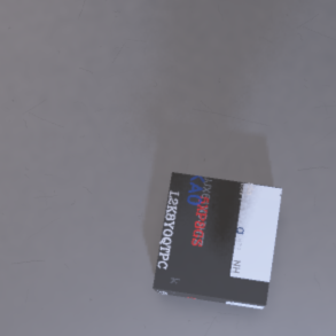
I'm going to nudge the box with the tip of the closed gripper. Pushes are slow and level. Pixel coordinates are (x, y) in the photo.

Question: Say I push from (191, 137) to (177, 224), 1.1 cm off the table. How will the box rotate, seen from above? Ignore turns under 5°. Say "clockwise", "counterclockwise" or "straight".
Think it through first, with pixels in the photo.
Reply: In the photo, it goes mostly down.
The center of mass is at (218, 242).
The push's line passes left of the center of mass.
Pushing down, left of the center of mass, turns it counterclockwise.
Answer: counterclockwise
